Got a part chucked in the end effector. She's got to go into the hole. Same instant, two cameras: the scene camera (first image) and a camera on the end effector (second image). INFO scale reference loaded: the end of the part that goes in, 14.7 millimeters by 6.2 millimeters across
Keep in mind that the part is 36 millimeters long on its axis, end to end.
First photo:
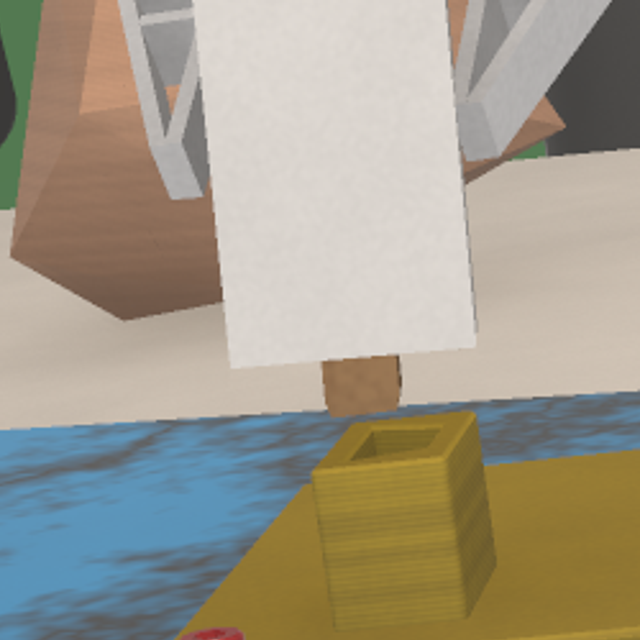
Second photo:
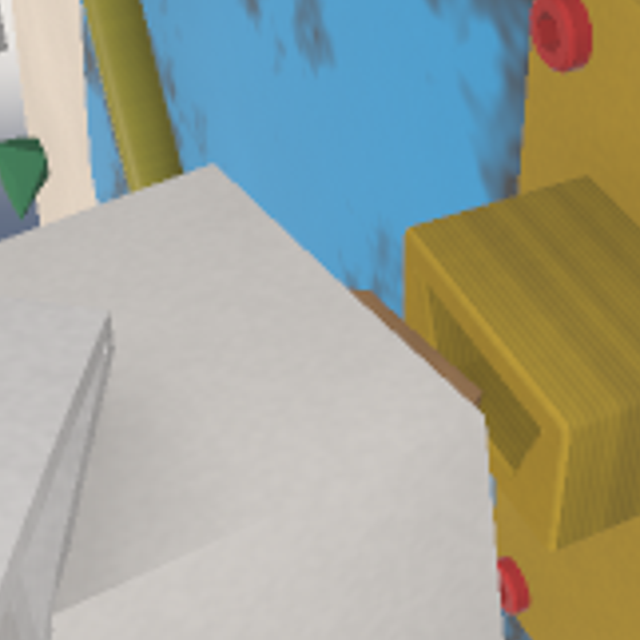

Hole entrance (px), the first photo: (395, 439)
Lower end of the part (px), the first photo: (366, 408)
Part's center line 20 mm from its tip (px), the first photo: (343, 174)
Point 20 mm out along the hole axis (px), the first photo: (361, 208)
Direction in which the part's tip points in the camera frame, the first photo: [0.09, 0.98, 0.18]
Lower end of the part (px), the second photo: (427, 374)
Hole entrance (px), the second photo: (472, 387)
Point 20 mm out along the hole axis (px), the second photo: (173, 489)
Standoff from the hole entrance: 3.0 mm
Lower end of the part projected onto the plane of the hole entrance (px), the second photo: (470, 359)
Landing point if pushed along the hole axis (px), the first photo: (371, 442)
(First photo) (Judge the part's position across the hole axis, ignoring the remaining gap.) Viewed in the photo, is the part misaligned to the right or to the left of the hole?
Left
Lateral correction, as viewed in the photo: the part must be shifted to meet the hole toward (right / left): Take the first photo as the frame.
Right
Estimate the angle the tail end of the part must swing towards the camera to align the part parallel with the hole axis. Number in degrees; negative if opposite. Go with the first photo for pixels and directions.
5
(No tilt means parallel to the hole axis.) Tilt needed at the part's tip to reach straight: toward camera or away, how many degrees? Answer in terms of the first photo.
Away, 5°
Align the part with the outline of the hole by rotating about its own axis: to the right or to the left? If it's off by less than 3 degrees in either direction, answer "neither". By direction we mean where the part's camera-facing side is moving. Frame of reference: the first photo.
Left
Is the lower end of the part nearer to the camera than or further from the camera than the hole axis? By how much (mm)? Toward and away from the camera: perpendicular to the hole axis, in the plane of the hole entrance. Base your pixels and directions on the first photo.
Nearer, 0.1 mm
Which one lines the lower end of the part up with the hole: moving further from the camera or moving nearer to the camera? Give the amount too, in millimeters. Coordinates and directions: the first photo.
Further, 0.1 mm
